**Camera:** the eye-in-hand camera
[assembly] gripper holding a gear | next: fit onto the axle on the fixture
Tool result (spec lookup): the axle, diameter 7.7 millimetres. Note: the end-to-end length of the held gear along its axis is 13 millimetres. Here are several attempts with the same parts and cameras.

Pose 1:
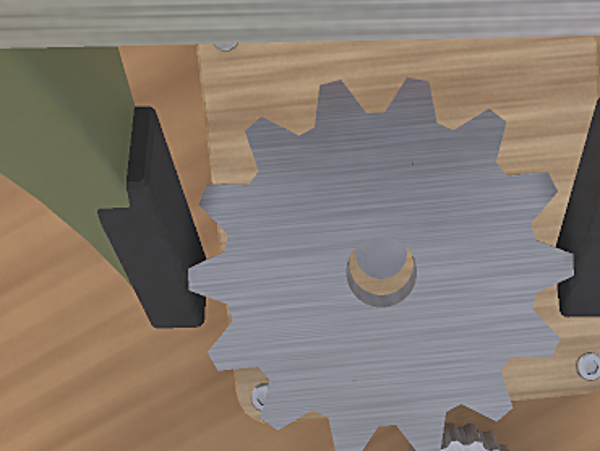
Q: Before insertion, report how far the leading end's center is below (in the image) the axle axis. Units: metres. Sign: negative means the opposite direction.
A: 0.000
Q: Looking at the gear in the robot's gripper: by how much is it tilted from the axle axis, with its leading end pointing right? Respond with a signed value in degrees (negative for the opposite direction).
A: 0
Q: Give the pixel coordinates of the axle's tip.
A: (381, 253)
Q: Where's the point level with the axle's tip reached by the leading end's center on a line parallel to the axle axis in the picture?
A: (381, 253)
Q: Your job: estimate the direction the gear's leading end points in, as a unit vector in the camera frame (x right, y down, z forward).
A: [-0.02, -0.13, 0.99]

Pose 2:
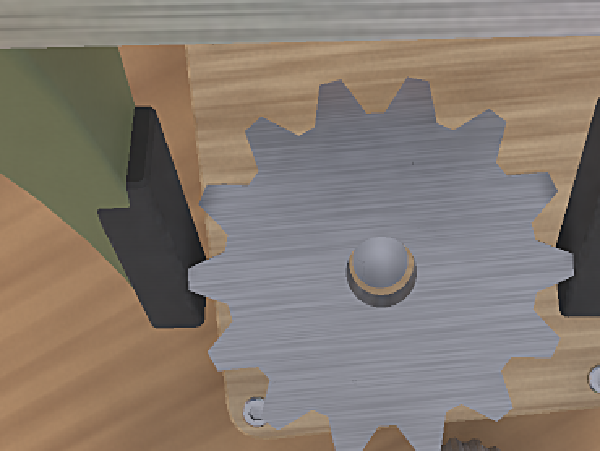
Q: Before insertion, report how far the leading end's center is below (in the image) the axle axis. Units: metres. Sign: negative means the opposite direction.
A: 0.000
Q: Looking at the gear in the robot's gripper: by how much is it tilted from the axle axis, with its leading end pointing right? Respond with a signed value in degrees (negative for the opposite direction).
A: 0
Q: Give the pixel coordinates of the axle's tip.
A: (380, 260)
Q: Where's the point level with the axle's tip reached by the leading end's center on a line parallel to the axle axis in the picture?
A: (381, 259)
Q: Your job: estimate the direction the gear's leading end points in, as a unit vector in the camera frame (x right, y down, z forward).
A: [-0.02, -0.13, 0.99]

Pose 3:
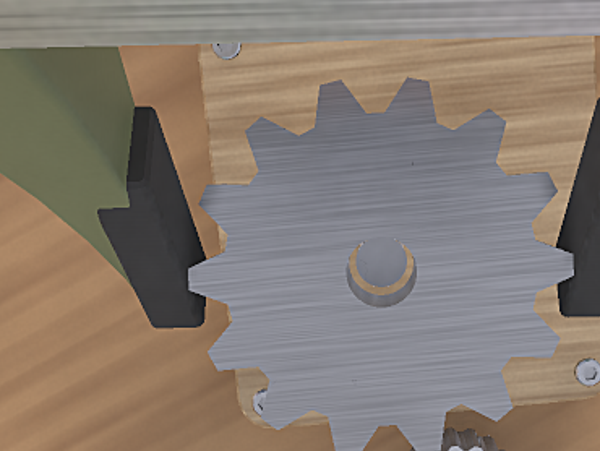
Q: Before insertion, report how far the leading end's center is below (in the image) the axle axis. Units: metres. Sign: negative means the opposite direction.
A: -0.001
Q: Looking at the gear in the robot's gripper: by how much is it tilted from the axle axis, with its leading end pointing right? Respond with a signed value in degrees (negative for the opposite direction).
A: 0
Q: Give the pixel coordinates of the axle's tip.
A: (381, 261)
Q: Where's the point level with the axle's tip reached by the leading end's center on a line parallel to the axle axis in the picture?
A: (381, 252)
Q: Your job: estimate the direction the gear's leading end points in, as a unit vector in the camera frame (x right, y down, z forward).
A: [-0.02, -0.13, 0.99]

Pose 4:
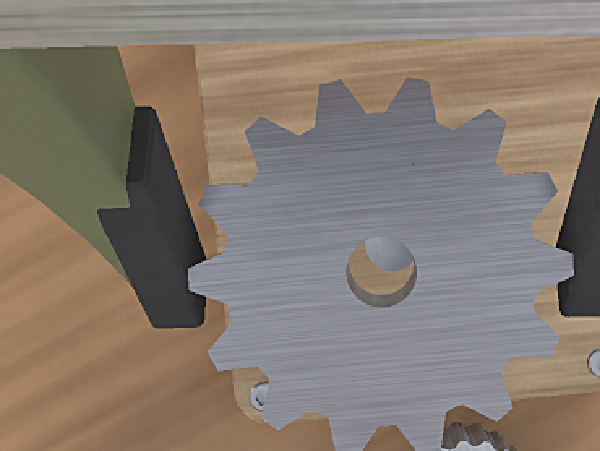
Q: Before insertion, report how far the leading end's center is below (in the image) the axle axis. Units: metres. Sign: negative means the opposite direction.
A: 0.002
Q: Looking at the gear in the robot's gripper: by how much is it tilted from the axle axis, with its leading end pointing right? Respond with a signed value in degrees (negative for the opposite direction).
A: 1
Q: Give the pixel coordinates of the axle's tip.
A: (392, 244)
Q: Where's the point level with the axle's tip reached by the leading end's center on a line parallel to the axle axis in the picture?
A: (379, 257)
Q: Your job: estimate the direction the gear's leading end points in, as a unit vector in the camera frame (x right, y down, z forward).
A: [-0.02, -0.13, 0.99]

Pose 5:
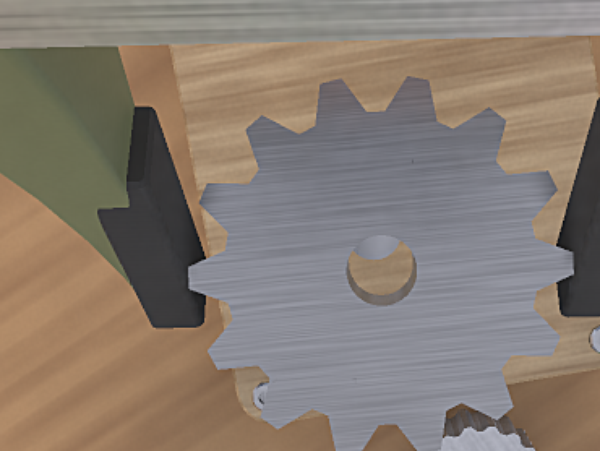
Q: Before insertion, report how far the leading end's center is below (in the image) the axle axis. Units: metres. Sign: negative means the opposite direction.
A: 0.004
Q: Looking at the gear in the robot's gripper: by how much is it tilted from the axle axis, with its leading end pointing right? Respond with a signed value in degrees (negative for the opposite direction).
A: 0
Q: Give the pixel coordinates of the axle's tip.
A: (373, 232)
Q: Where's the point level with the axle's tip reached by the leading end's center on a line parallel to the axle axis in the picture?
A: (380, 257)
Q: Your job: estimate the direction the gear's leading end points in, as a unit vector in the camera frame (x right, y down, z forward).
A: [-0.03, -0.11, 0.99]

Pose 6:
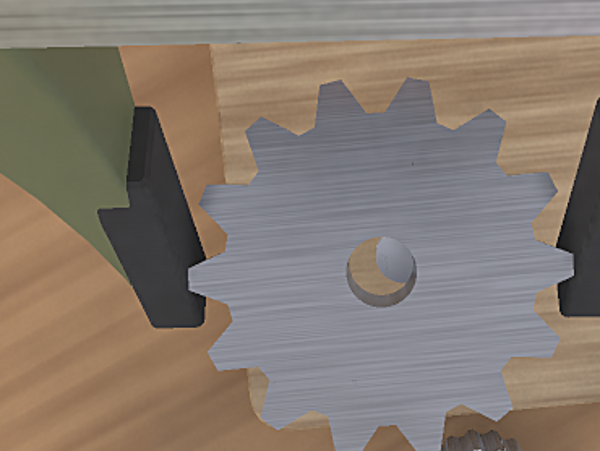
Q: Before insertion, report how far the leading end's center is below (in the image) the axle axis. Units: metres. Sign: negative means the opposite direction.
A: 0.000
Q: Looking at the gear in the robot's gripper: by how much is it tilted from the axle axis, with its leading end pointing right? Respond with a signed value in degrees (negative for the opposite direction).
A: -1
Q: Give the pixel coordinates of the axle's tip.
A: (403, 255)
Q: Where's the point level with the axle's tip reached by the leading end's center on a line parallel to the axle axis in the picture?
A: (381, 256)
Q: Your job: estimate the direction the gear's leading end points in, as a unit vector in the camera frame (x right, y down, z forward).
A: [-0.02, -0.13, 0.99]

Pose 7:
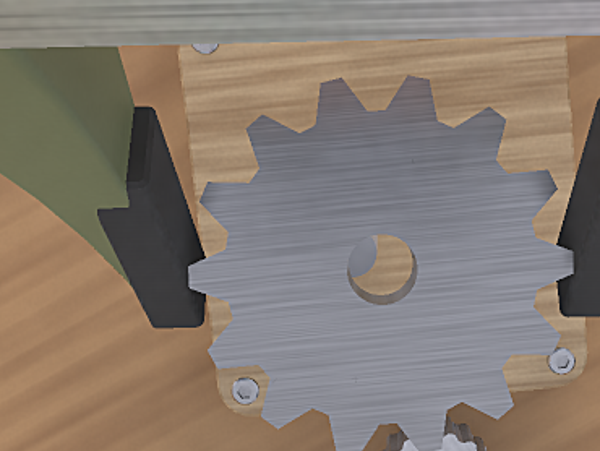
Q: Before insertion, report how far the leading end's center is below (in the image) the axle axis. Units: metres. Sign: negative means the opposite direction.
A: -0.001
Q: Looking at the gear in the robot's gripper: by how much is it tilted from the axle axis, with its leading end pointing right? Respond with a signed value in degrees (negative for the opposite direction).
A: -1
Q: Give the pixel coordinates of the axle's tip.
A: (351, 252)
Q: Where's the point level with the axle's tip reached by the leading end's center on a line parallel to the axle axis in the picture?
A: (380, 249)
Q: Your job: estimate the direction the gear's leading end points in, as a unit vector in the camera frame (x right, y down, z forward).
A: [-0.03, -0.10, 0.99]

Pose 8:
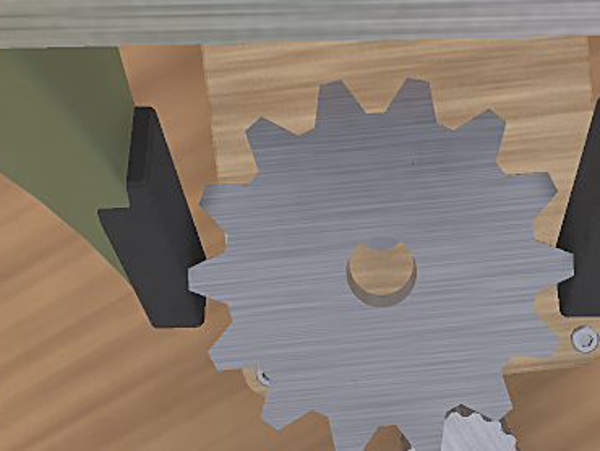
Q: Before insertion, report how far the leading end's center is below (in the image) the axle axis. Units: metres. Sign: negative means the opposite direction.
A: 0.004
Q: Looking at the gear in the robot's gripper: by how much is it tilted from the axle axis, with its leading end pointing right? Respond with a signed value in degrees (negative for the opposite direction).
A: 0
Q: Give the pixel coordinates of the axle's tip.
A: (380, 225)
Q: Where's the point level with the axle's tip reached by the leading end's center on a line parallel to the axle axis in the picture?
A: (380, 250)
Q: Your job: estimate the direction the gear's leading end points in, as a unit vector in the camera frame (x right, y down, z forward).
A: [-0.02, -0.13, 0.99]
